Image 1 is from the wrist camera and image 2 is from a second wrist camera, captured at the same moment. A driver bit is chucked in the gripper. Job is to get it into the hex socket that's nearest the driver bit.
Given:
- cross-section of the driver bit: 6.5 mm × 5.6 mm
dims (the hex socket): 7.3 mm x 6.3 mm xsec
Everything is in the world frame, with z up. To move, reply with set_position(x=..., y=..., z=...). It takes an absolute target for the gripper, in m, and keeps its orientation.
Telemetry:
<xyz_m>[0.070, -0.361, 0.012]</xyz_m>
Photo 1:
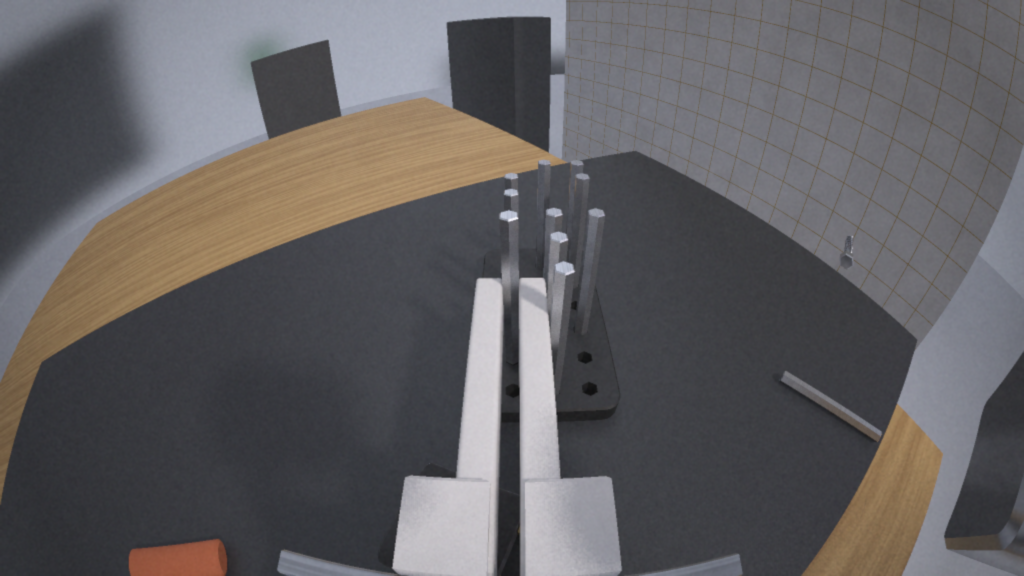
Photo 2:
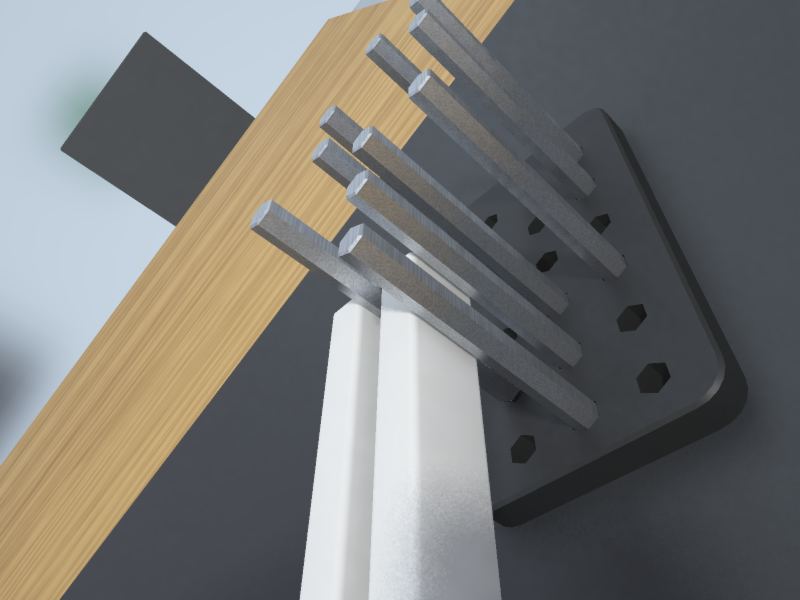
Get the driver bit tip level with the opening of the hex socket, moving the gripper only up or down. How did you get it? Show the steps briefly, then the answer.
Now at [0.070, -0.361, 0.012]
Move by [0.000, 0.000, -0.001]
x: 0.070 + 0.000 = 0.070
y: -0.361 + 0.000 = -0.361
z: 0.012 - 0.001 = 0.011
So: set_position(x=0.070, y=-0.361, z=0.011)
